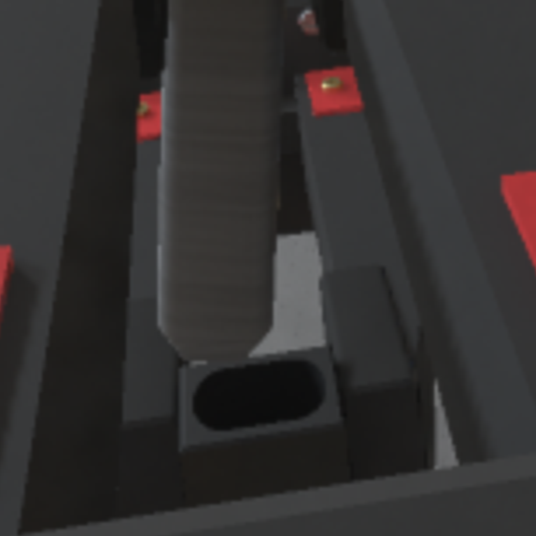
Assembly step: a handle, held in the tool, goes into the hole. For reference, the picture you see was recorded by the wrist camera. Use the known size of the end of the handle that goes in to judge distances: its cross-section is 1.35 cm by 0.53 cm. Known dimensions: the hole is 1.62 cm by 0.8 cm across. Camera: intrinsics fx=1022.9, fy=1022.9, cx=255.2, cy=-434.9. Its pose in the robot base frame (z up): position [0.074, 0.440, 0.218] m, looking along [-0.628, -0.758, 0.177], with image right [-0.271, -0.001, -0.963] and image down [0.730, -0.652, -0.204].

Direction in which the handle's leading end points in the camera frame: [-0.03, 0.99, 0.12]
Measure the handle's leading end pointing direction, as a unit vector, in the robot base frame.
[0.66, -0.74, -0.15]
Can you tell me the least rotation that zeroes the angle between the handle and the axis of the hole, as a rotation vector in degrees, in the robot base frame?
[5, 5, -2]
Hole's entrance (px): (259, 393)
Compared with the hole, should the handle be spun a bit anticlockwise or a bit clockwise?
anticlockwise
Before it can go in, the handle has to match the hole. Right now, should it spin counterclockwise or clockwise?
counterclockwise
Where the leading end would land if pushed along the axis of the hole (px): (221, 418)
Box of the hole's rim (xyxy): [192, 358, 326, 430]
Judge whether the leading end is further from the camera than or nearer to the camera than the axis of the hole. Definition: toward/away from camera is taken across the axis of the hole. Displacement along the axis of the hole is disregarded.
Nearer
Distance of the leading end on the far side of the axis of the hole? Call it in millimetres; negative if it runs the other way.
-2
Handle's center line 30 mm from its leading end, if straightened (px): (187, 113)
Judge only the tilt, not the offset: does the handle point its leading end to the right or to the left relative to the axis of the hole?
Left
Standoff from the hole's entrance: 9 mm
